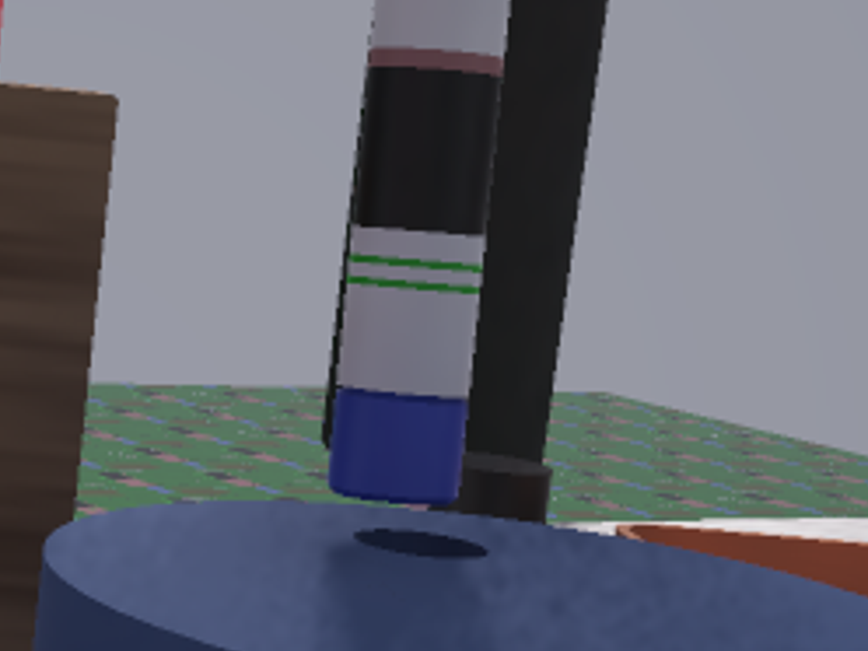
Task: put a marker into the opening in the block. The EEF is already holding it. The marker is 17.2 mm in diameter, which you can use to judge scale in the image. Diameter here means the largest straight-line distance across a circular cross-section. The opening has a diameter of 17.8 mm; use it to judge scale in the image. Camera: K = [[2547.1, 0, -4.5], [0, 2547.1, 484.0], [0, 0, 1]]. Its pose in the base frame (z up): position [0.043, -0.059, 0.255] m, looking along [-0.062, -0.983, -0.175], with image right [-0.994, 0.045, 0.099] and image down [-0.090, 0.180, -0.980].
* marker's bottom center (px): (391, 497)
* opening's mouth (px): (420, 543)
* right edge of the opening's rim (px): (488, 552)
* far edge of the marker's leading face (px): (392, 492)
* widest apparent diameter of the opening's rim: 136 px
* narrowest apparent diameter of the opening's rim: 24 px
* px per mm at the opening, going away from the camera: 1.4
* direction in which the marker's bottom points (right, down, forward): [-0.08, 0.99, 0.11]
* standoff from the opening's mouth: 6.0 mm
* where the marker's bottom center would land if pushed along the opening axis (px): (385, 542)

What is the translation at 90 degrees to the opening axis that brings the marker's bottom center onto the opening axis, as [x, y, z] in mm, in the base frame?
[-4.9, -1.1, 0.0]

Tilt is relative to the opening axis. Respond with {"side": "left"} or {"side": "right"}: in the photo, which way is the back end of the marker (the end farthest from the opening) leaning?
{"side": "left"}

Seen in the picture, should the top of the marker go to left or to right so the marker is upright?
right

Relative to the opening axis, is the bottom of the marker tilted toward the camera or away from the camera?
toward

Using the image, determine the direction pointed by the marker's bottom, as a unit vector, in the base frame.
[-0.01, 0.07, -1.00]

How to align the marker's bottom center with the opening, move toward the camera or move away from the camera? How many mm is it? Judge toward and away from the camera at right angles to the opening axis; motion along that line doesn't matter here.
Hard to tell from this view: probably between 0.0 mm and 11.0 mm away. I'd look again from closer, or from another side.

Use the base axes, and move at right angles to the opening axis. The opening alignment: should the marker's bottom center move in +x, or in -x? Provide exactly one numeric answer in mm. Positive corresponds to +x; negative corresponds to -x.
-4.9

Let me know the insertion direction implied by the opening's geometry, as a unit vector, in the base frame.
[0.00, 0.00, -1.00]
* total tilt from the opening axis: 4 degrees
